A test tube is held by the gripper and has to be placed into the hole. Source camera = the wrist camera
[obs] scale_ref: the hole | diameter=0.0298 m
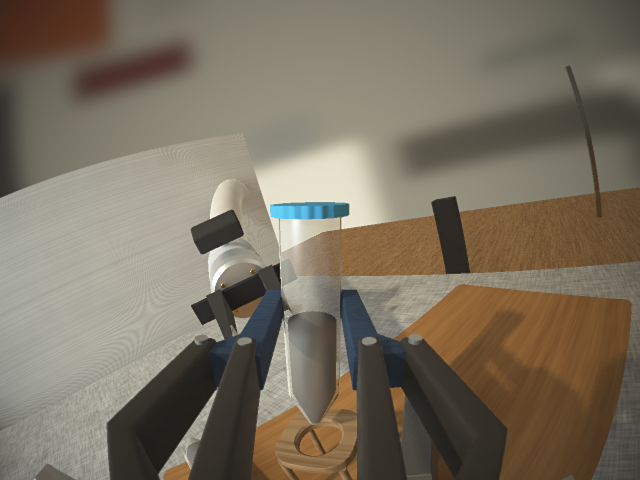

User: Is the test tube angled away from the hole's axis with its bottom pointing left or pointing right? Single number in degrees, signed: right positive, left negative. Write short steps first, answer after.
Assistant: Bottom at (315, 421)
50 mm back along its center line: (313, 356)
If it were straight, that would be at (286, 360)
The difference has a component of 25.4 px right
At about 1.86 px/mm, that's 25.4 / 1.86 = 13.7 mm
Its back end leans asin(13.7 / 50) = 16° that way, so its bottom points left
Answer: -16

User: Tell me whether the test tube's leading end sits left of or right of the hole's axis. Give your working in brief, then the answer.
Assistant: Bottom at (315, 421), hole at (318, 436)
Gap along the axis ≈ 11.7 mm
Pushed straight in, it lands at (320, 432)
Its miss has a component of 4.0 px right
Scale that way ≈ 1.56 px/mm
Offset = 4.0 / 1.56 = 2.6 mm
Answer: Right
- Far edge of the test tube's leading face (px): (313, 417)
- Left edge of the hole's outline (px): (297, 445)
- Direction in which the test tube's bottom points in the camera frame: [0.01, 0.98, 0.17]
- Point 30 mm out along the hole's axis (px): (302, 405)
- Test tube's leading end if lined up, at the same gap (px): (312, 425)
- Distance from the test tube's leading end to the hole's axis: 3.8 mm
